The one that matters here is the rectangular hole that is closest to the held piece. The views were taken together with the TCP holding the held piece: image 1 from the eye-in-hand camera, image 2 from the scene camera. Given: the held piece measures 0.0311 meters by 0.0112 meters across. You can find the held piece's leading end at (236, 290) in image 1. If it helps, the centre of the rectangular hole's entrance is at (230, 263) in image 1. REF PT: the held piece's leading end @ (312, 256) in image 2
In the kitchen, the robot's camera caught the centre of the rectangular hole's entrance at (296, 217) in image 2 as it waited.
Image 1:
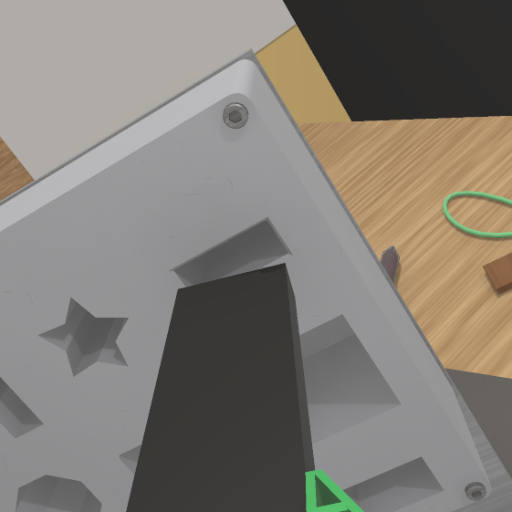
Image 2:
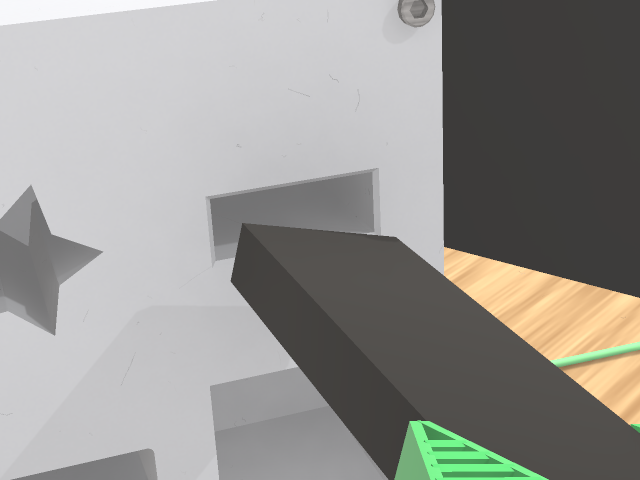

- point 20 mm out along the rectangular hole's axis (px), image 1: (225, 300)
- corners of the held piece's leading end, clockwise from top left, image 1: (183, 289), (281, 265), (289, 292), (192, 315)
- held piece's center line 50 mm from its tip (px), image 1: (230, 413)
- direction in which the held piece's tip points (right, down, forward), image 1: [-0.02, -0.35, 0.94]
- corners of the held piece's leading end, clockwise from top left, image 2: (245, 227), (386, 240), (375, 283), (235, 273)
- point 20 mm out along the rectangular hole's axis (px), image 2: (331, 255)
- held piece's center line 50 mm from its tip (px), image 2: (433, 375)
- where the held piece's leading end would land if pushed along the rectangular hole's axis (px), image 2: (297, 239)
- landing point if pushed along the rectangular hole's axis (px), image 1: (238, 274)
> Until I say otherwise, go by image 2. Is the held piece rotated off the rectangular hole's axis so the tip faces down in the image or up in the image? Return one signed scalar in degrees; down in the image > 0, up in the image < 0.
0
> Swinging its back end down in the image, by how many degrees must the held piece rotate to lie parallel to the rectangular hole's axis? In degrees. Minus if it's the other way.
0
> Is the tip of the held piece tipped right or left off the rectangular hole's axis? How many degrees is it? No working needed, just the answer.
left, 2°
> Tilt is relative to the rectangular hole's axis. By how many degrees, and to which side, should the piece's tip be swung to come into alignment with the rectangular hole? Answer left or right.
2 degrees, right
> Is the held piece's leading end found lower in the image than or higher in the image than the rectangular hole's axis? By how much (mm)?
lower, 4.5 mm
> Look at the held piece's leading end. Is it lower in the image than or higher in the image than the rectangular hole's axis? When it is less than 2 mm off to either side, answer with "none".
lower
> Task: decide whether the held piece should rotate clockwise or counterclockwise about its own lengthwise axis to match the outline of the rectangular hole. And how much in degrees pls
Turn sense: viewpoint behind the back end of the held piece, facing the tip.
counterclockwise, 16°
